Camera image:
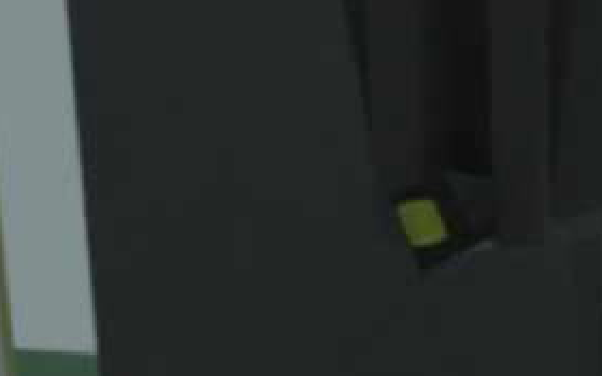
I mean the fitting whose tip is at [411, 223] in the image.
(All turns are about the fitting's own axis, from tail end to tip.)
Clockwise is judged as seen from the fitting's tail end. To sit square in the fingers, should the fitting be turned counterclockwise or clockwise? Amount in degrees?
Counterclockwise, 25 deg

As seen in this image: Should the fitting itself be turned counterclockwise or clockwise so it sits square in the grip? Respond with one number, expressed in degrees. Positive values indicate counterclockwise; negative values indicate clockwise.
-25

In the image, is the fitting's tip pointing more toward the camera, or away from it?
Toward
